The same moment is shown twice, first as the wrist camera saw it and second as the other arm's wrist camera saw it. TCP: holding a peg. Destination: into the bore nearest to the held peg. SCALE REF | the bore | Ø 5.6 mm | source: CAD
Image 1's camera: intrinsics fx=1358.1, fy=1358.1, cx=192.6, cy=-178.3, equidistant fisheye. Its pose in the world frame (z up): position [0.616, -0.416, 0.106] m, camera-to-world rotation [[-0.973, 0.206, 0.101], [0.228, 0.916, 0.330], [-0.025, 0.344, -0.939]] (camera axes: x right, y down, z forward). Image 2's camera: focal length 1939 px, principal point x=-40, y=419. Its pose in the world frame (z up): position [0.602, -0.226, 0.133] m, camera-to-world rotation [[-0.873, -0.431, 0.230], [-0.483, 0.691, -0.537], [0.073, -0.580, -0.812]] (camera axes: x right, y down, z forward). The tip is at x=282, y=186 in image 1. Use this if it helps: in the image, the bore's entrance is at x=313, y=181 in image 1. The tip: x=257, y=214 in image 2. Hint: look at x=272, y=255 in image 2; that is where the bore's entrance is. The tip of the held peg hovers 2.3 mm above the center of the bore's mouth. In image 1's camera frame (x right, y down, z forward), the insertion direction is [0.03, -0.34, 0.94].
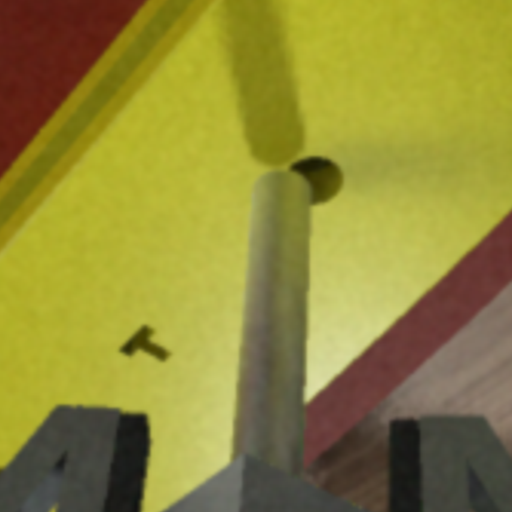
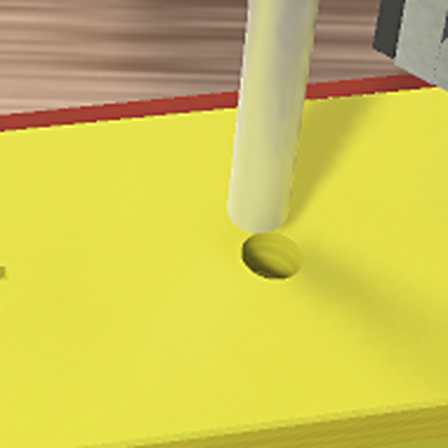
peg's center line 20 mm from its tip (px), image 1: x=273, y=351
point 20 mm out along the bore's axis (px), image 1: x=325, y=321
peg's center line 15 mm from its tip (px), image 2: x=271, y=99
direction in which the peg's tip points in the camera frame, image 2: [0.05, 0.55, 0.84]
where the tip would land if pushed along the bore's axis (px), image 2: x=252, y=231
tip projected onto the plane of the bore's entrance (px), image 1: x=281, y=172
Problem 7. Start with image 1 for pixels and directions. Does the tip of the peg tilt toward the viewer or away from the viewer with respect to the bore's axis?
toward
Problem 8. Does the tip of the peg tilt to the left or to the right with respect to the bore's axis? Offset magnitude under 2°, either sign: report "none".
right
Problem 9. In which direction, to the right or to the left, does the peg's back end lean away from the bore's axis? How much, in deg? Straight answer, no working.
4° left
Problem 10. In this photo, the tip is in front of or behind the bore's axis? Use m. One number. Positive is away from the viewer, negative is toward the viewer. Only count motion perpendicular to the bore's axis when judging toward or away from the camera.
-0.001
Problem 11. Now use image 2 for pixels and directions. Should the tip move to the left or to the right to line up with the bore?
right
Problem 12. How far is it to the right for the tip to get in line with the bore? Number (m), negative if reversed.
0.002
